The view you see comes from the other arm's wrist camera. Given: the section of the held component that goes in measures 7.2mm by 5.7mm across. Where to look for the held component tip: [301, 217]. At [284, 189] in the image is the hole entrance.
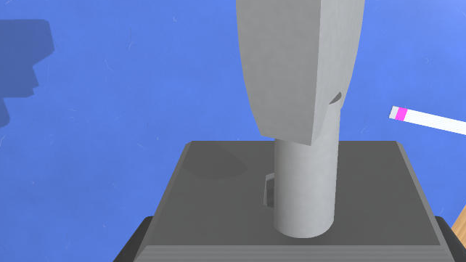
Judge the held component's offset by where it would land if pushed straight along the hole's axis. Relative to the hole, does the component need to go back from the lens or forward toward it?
Back from the lens, 8.2 mm.
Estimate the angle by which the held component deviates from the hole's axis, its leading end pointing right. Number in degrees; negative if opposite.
-1
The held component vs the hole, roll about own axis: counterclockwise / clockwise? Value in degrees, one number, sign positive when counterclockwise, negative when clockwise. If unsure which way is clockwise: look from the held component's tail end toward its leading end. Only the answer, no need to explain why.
-22
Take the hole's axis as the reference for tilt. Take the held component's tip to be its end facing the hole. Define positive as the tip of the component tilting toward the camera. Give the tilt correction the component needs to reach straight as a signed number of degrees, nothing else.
-2
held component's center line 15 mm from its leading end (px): [305, 92]
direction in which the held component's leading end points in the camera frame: [-0.02, 0.94, 0.33]
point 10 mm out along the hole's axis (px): [283, 120]
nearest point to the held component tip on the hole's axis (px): [284, 176]
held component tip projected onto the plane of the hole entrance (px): [301, 231]
